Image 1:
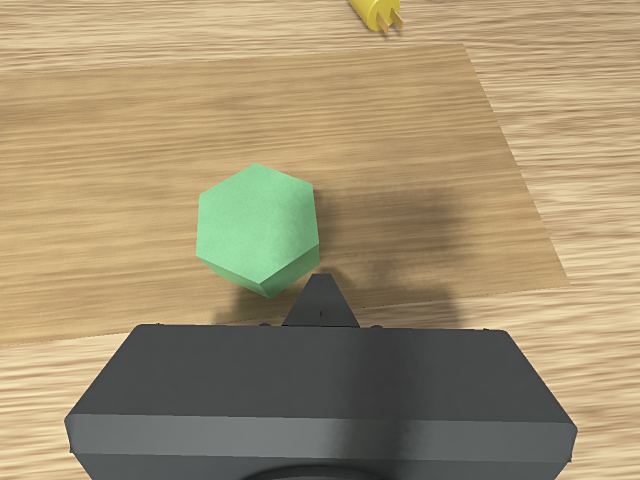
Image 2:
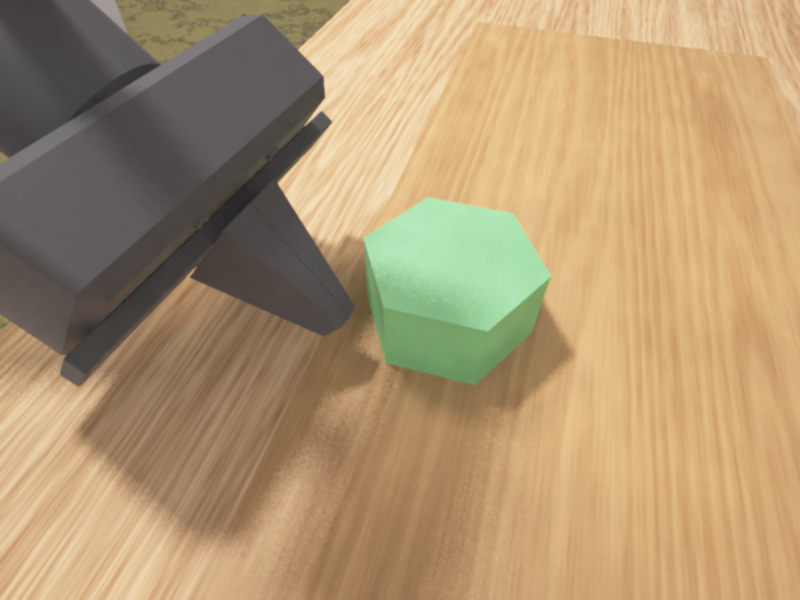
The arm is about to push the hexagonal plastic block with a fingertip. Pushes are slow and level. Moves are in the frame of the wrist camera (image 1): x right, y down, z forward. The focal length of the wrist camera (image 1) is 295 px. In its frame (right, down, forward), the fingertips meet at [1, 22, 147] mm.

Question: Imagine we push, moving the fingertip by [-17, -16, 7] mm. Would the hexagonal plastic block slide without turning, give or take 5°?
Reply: Yes
